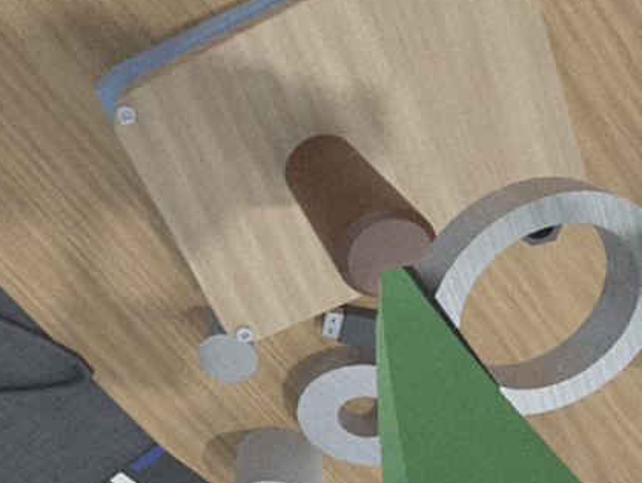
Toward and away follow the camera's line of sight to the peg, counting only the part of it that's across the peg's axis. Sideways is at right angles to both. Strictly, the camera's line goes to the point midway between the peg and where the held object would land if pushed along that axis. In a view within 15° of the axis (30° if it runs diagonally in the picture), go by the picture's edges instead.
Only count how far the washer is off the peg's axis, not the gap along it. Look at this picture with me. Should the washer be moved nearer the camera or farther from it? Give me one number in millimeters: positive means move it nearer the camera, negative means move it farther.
-8.6 mm

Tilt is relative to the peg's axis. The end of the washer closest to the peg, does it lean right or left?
It leans left.

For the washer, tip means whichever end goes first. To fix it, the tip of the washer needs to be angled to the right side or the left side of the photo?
It needs to be angled to the right side.

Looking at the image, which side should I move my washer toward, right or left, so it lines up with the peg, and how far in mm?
Left, 13.1 mm

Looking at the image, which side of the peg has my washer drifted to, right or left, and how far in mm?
Right, 13.1 mm

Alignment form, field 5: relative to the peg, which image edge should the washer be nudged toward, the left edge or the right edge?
Left edge
